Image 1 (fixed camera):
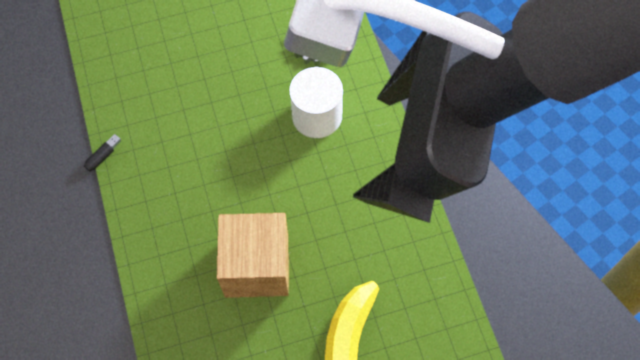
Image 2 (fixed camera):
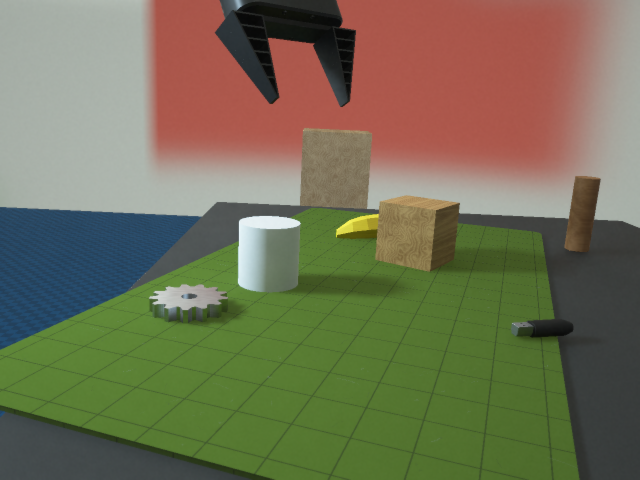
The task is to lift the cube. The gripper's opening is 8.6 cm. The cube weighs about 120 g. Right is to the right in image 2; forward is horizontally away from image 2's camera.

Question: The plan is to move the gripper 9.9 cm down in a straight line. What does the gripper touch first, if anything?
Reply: Nothing
